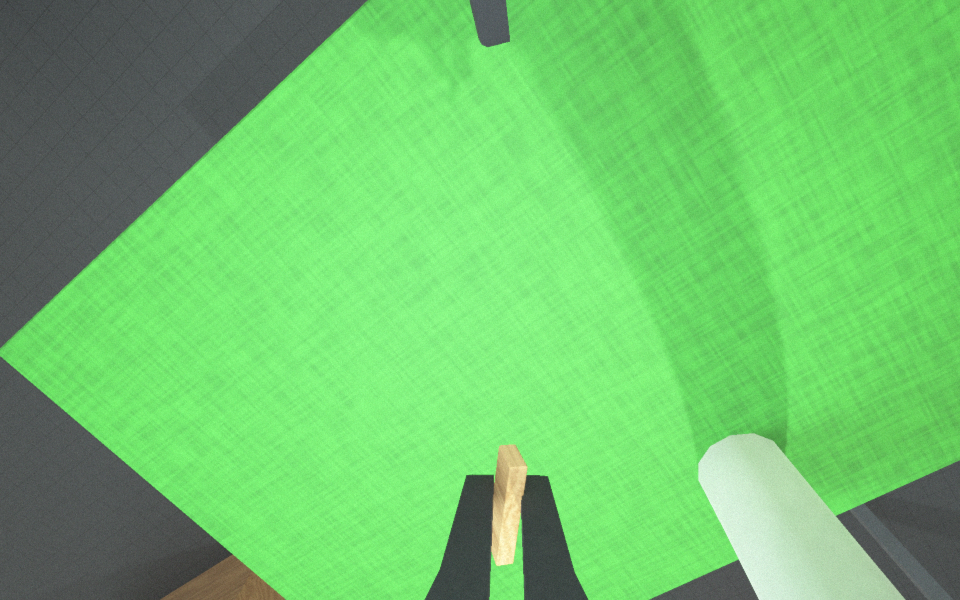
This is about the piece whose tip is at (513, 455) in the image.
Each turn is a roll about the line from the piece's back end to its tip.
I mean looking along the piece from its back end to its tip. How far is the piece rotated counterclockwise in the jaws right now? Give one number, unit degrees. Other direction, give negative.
-17

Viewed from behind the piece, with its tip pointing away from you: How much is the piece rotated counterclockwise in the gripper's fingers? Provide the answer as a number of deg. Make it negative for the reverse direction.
-17

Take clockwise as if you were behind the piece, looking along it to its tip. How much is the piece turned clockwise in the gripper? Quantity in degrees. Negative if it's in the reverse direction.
17
